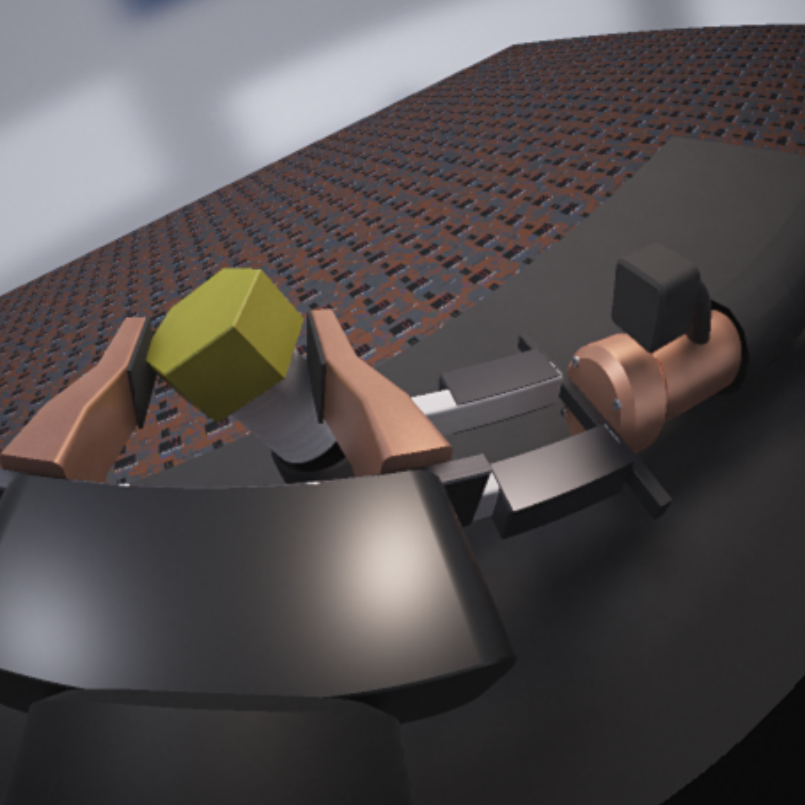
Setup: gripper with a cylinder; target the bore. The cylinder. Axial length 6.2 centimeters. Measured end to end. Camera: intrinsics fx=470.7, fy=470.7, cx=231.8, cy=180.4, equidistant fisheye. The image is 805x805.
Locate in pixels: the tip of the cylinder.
(313, 430)
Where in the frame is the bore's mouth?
(317, 438)
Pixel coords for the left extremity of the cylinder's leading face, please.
(284, 449)
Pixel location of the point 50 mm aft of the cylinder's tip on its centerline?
(223, 342)
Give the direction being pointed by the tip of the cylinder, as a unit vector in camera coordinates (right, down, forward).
[0.62, 0.76, 0.19]
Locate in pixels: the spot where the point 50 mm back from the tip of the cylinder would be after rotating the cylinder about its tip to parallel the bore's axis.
(269, 319)
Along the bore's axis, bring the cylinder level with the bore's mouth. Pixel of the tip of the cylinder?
(317, 439)
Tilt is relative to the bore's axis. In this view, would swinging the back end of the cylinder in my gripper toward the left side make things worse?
Yes
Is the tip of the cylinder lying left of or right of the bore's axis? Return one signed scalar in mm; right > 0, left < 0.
-0.1
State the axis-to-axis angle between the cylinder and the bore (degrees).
18.3°
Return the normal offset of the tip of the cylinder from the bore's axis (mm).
0.2 mm
